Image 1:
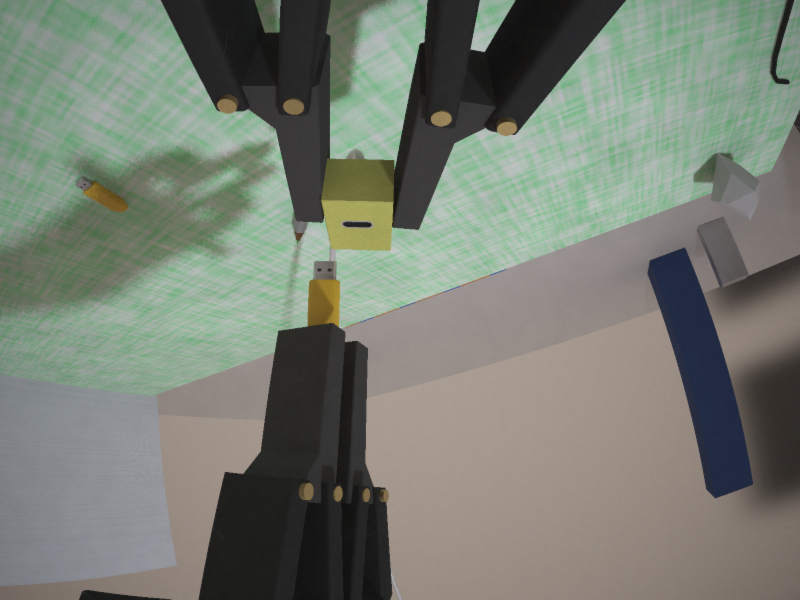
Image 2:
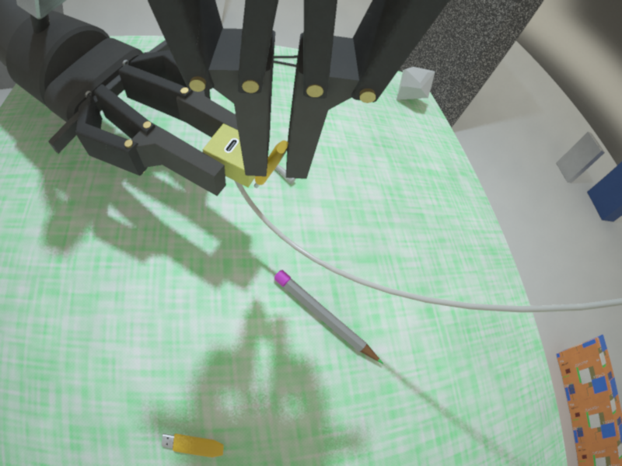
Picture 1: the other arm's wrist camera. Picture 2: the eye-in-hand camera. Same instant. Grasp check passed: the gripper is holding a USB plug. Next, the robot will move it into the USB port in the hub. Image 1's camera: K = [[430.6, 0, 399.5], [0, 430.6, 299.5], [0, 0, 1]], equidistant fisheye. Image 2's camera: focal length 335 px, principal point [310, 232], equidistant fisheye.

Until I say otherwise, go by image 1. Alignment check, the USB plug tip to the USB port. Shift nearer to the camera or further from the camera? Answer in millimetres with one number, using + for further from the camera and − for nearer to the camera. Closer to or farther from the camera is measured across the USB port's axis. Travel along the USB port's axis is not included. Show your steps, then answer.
Image 1: tip at [325, 261], USB port at [357, 224]
Image 2: tip at [258, 181], USB port at [231, 145]
Let g be the gap along the axis, d the offset away from image 1's camera, and s the offset to the right in image 1
s ≈ -9.4 mm
In image 1 it looks 13.9 mm out along the axis: 0.85 g + 0.53 d + 0.02 s = 13.9
In image 2 it looks -18.3 mm out along the axis: 0.59 g - 0.52 d + 0.62 s = -18.3
Solving: g = 0.9 mm, d = 25.1 mm
Answer: -25.1
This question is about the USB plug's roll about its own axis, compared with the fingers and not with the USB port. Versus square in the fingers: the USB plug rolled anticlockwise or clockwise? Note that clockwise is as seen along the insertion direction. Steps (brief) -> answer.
Across its tip, its midline runs from [314, 261] to [336, 261]
Square in the fingers, that would run from [316, 262] to [335, 260]
So it's rolled about 24° clockwise
Answer: Clockwise
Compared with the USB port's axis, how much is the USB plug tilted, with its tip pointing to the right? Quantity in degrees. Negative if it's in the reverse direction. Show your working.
Tip at [325, 261]
20 mm back along its center line: [323, 317]
If it were straight, that would be at [320, 314]
The difference has a component of 2.8 px to the right
At about 2.9 px/mm, that's 2.8 / 2.9 = 1.0 mm
Its tail end leans asin(1.0 / 20) = 3° that way, so its tip points to the left
Answer: -3
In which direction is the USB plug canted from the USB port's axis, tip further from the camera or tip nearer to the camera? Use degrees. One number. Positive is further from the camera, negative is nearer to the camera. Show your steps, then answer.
Tip at [325, 261]
20 mm back along its center line: [323, 317]
If it were straight, that would be at [320, 314]
The difference has a component of 4.4 px further from the camera
At about 0.97 px/mm, that's 4.4 / 0.97 = 4.5 mm
Its tail end leans asin(4.5 / 20) = 13° that way, so its tip points nearer to the camera
Answer: -13
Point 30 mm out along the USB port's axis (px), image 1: [351, 317]
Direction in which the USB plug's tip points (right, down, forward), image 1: [0.01, -0.99, 0.15]
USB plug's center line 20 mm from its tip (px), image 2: [270, 163]
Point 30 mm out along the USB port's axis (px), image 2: [231, 107]
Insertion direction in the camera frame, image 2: [-0.19, 0.36, 0.91]
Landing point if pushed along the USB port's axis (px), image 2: [258, 182]
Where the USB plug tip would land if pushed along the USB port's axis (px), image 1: [325, 258]
